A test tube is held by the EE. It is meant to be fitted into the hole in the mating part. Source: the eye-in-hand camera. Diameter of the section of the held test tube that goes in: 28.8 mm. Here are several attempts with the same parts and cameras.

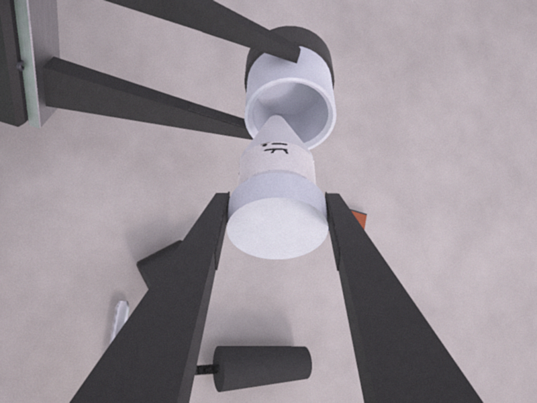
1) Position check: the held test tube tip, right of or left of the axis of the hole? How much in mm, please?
left, 6.0 mm
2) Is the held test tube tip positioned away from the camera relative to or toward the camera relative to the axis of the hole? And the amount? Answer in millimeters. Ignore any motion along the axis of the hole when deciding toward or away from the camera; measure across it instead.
away, 0.7 mm
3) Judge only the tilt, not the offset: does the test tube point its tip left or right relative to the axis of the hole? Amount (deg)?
left, 1°
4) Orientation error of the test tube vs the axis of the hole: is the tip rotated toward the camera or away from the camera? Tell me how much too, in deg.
toward, 3°
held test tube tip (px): (276,121)
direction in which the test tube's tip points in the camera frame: [0.00, -0.75, 0.66]

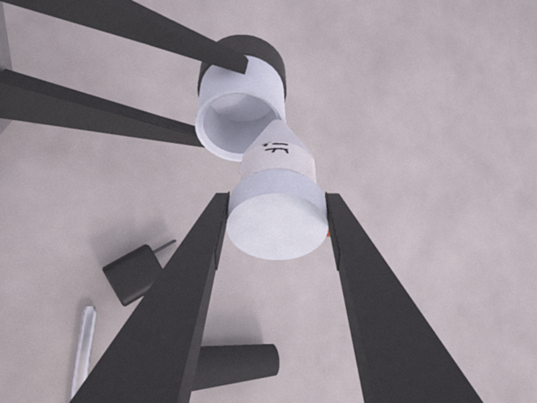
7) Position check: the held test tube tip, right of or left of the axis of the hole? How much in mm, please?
right, 15.9 mm
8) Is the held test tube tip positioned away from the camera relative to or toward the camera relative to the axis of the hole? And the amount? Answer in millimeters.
toward, 1.7 mm
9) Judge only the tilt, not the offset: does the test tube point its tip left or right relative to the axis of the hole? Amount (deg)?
right, 2°
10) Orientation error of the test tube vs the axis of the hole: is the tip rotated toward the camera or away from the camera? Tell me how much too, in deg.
away, 2°
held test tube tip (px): (277,126)
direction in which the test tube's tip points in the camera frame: [0.01, -0.71, 0.70]

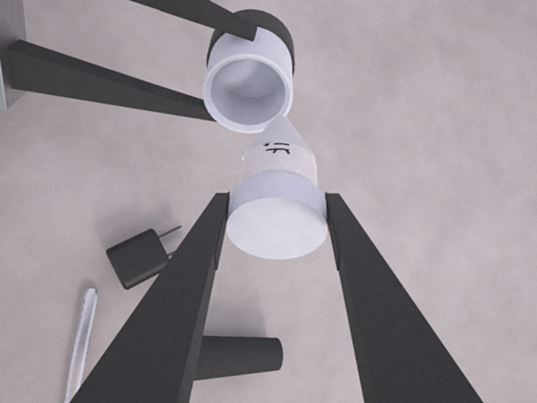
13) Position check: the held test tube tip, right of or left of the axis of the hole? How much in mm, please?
right, 14.3 mm
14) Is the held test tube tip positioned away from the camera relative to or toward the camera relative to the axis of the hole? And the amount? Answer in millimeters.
away, 5.6 mm
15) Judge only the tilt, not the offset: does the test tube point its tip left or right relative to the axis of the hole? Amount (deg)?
right, 1°
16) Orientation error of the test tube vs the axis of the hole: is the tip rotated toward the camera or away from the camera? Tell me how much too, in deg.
toward, 5°
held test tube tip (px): (280,122)
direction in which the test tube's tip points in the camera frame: [0.03, -0.75, 0.66]

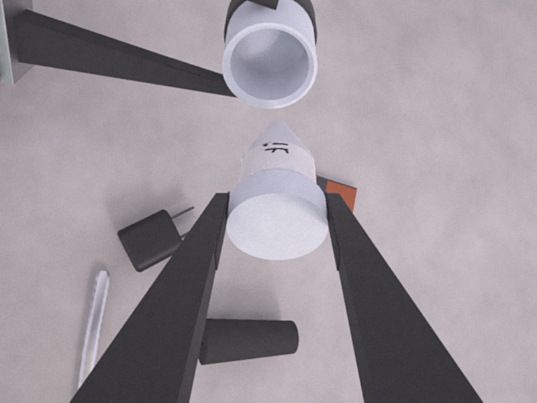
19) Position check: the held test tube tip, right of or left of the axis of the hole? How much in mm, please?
right, 3.7 mm
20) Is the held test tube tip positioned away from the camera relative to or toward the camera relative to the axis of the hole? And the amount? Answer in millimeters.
away, 21.9 mm
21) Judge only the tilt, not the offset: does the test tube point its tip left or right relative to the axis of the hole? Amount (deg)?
0°
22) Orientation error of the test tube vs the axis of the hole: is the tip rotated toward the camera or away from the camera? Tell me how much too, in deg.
0°
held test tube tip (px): (277,126)
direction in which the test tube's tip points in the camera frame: [0.01, -0.71, 0.70]

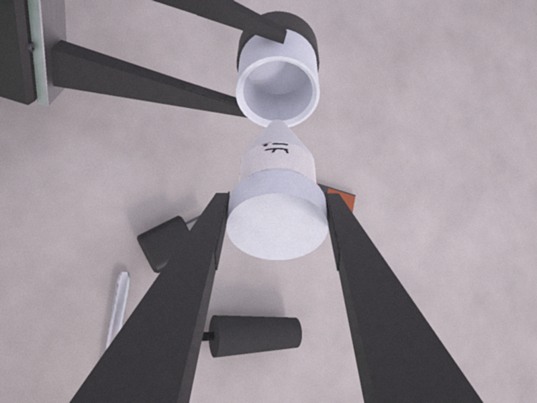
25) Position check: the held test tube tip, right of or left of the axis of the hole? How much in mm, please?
0.0 mm
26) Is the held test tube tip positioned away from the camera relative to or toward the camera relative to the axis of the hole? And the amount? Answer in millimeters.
0.0 mm
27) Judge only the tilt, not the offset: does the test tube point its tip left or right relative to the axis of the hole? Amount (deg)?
0°
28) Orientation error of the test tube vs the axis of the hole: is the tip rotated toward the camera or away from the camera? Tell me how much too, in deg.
0°
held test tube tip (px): (277,126)
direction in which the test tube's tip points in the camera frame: [0.01, -0.71, 0.70]
